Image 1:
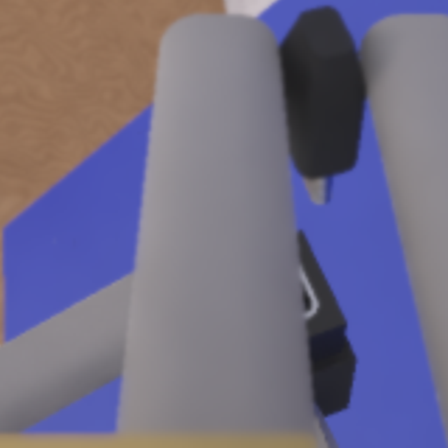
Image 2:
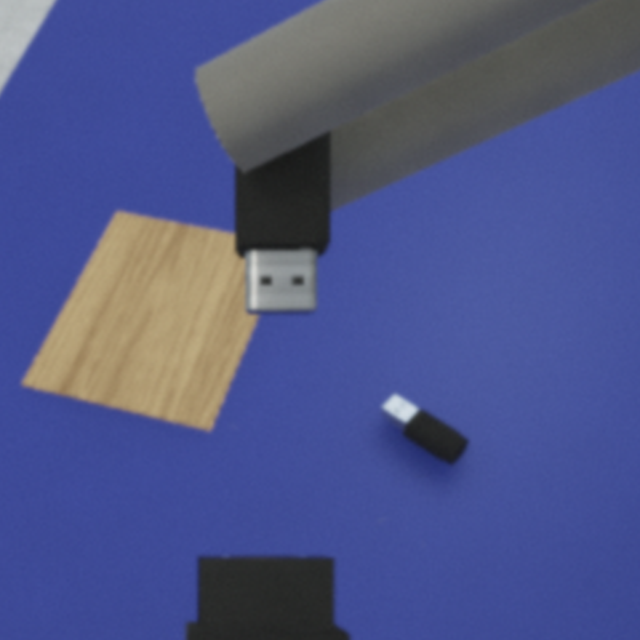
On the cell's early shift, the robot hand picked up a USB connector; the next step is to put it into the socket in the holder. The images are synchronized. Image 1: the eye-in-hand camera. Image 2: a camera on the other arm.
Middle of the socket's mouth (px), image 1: (293, 285)
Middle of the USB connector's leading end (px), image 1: (311, 176)
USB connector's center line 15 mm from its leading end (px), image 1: (319, 95)
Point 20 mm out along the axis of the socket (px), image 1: (301, 201)
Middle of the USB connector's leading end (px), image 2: (281, 312)
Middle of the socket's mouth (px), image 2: (263, 556)
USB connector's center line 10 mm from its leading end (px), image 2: (281, 224)
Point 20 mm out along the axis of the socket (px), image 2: (264, 383)
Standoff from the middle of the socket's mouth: 28 mm
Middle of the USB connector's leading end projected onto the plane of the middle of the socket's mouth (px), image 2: (280, 556)
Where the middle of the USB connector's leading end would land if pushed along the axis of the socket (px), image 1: (299, 297)
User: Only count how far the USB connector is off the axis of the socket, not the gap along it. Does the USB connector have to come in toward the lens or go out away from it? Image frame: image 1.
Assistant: out
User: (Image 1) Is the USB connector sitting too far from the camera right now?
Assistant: No
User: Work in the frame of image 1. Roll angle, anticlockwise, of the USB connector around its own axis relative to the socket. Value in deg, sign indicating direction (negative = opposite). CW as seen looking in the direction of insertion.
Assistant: -4
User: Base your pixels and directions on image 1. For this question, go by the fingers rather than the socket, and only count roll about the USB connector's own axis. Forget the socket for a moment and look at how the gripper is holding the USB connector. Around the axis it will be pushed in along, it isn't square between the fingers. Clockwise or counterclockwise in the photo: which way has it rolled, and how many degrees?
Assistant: counterclockwise, 17 degrees
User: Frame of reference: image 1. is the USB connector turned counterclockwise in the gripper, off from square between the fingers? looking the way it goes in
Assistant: yes
